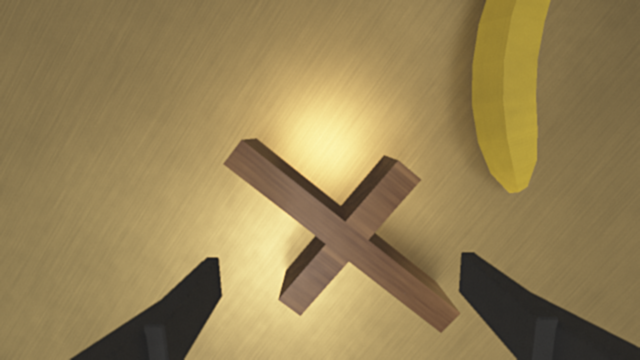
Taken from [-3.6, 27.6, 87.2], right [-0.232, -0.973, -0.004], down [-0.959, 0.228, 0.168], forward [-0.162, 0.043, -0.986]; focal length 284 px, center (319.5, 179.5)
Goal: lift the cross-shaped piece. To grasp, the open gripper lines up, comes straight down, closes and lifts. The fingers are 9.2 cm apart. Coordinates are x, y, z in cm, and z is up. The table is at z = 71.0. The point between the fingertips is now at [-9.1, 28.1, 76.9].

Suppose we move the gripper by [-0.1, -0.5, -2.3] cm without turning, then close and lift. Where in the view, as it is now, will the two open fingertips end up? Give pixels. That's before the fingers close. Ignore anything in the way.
[249, 252] and [445, 248]

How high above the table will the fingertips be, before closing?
3.6 cm

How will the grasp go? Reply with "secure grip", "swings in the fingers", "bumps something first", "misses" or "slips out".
misses

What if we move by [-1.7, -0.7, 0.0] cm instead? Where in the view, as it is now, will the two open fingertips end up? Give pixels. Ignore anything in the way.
[250, 312] and [483, 307]

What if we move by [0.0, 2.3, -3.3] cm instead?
[201, 253] and [382, 249]

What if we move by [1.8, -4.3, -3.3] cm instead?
[319, 190] and [509, 186]

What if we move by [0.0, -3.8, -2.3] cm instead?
[316, 234] and [516, 229]

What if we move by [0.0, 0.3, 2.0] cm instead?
[190, 309] and [479, 304]

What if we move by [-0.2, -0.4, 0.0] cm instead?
[232, 278] and [470, 273]

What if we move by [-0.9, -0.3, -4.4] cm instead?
[259, 249] and [428, 246]
